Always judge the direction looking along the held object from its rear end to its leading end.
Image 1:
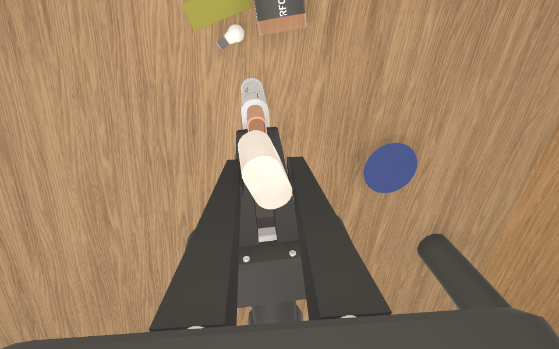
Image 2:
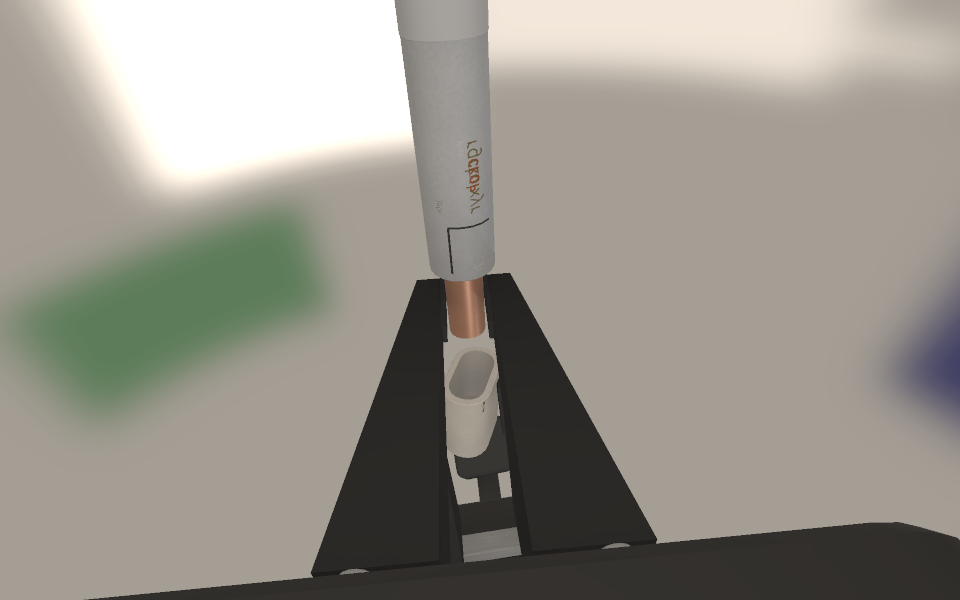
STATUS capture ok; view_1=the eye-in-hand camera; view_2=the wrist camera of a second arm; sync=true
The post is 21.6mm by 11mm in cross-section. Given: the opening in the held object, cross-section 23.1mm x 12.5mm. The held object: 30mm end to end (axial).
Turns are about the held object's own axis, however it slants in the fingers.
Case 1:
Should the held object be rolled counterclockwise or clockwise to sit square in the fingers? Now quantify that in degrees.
Clockwise, 22.9°
